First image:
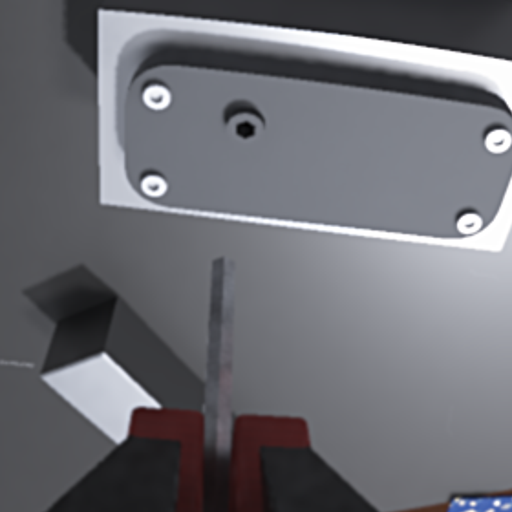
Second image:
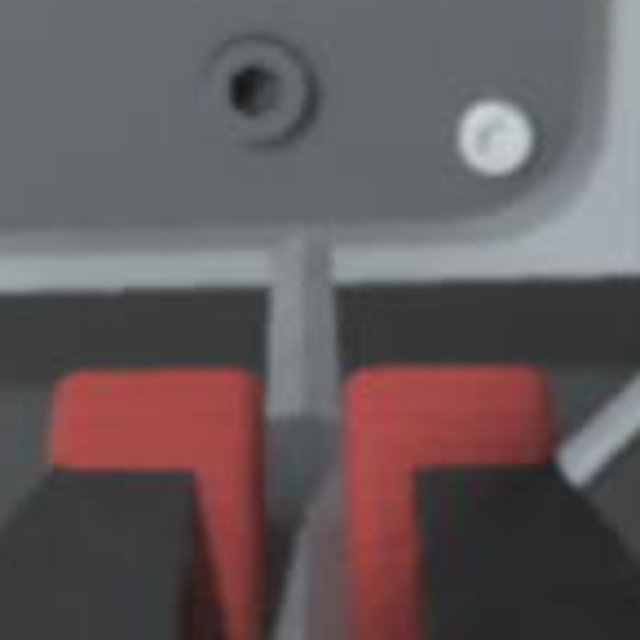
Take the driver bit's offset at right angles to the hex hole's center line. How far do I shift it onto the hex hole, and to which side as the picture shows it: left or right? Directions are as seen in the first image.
1 mm to the right
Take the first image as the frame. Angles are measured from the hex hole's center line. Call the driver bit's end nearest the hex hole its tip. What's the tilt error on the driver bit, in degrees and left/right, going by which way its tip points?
3° left
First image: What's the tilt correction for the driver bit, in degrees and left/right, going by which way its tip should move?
3° right
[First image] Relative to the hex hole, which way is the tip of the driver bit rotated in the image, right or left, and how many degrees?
Left, 3 degrees
